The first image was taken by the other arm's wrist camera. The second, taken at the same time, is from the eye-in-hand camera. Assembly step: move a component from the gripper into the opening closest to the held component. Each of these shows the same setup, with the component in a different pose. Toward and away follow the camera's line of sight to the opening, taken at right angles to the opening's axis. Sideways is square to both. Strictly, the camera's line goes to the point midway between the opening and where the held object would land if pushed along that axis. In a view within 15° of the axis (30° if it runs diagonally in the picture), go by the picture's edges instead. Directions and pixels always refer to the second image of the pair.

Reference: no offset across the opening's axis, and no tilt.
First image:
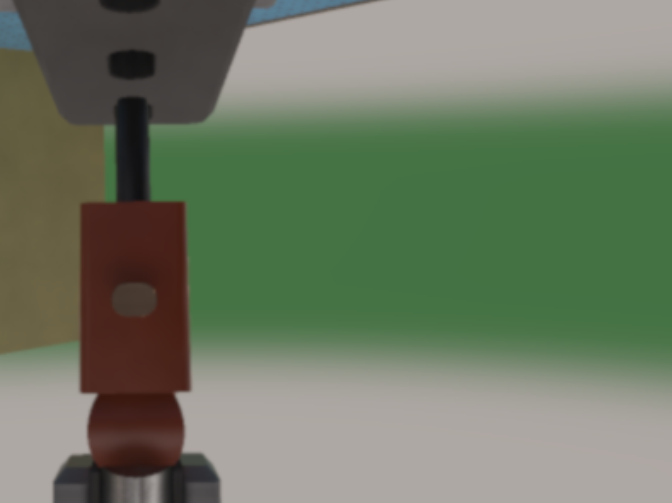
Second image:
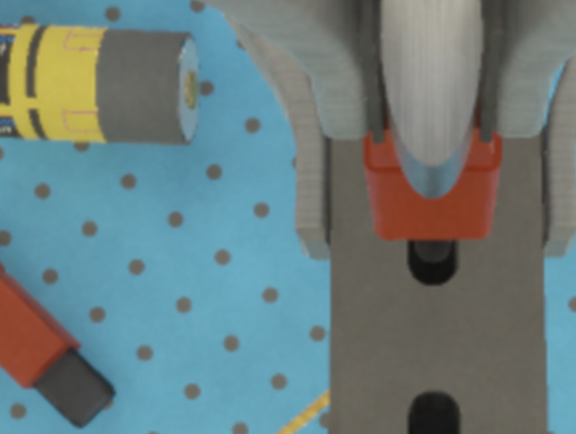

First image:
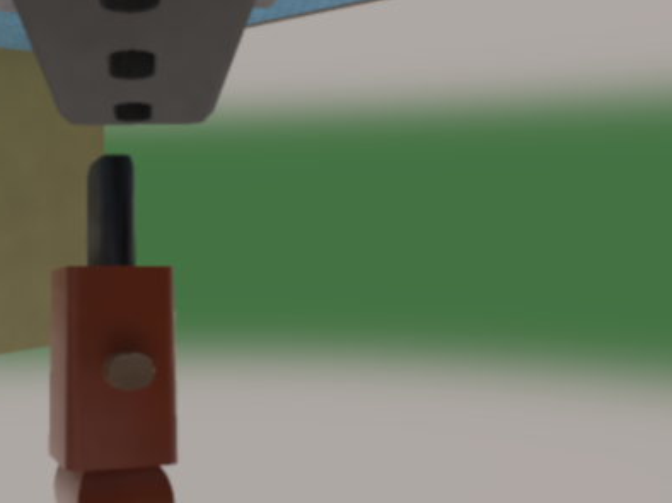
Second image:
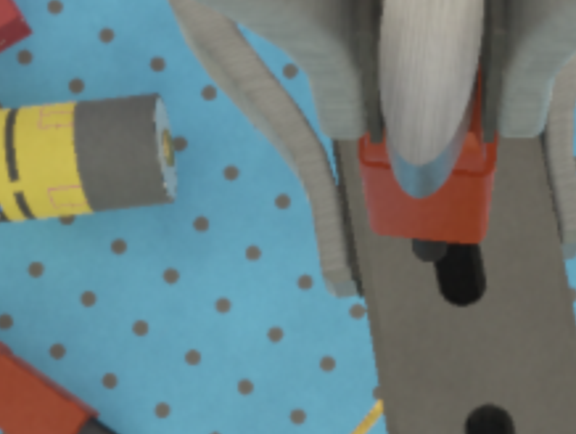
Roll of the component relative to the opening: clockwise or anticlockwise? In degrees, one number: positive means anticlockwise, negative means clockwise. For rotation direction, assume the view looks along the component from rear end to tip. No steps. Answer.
-16

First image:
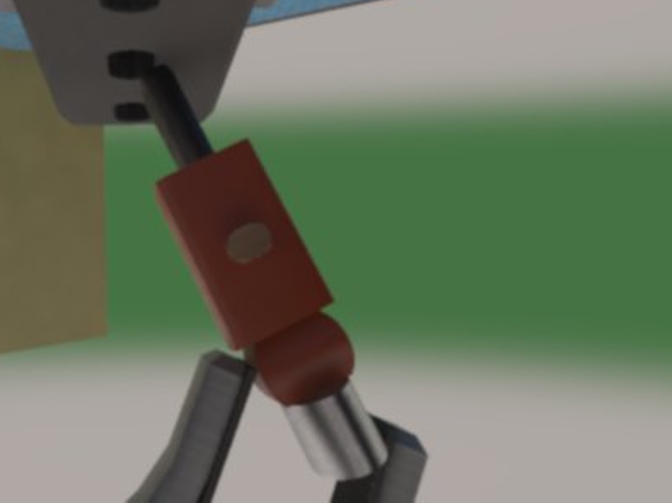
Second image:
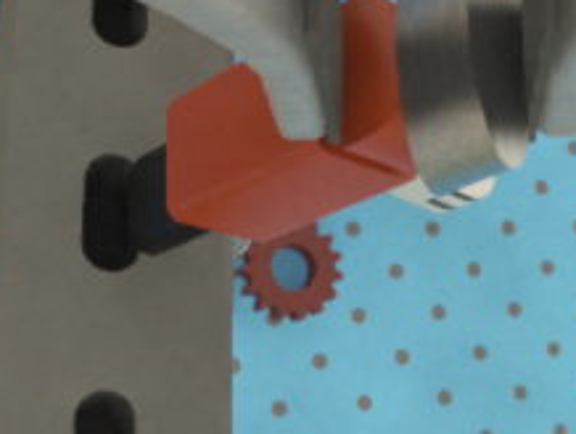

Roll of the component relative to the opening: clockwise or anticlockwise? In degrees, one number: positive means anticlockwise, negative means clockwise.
1
